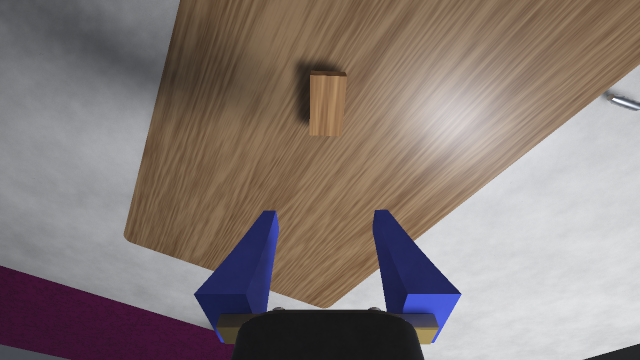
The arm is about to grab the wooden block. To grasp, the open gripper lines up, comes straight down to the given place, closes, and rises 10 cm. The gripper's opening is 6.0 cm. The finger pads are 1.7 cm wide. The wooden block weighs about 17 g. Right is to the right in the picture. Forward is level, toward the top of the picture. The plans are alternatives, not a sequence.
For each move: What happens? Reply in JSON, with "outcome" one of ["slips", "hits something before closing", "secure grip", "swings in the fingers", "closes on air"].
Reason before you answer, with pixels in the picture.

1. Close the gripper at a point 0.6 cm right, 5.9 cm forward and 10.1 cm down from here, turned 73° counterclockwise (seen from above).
Open fingertips: [322, 116] and [344, 43]
Their height above the table: 1.1 cm
Way in: a finger hits the wooden block at [328, 127].
Answer: {"outcome": "hits something before closing"}

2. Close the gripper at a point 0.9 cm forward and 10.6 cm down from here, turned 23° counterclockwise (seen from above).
Open fingertips: [297, 147] and [354, 123]
Their height above the table: 0.7 cm
Way in: clear.
The fingers overlap it by 1.3 cm from their tips.
They meet a corner or a slope.
That's too steep for friction to hold.
Answer: {"outcome": "slips"}
